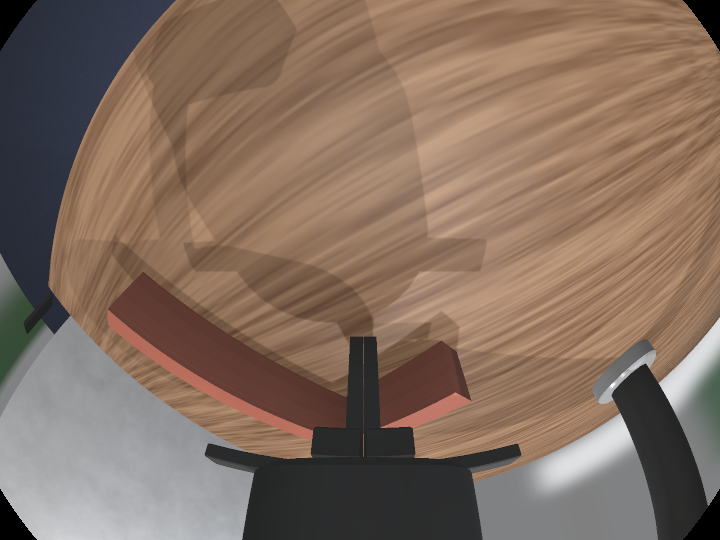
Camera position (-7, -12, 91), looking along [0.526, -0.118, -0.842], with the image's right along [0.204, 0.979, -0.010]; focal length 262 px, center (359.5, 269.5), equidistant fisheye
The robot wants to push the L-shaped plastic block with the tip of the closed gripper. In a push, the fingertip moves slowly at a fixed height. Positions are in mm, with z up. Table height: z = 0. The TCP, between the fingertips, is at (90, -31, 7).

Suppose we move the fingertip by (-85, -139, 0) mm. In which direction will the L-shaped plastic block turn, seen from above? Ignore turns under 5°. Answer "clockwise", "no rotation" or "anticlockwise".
no rotation

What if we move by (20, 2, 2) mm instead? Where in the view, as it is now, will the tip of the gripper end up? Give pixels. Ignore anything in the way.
(374, 374)

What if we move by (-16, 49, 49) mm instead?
(502, 402)

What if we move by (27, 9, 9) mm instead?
(389, 389)

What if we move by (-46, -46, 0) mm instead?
(239, 288)
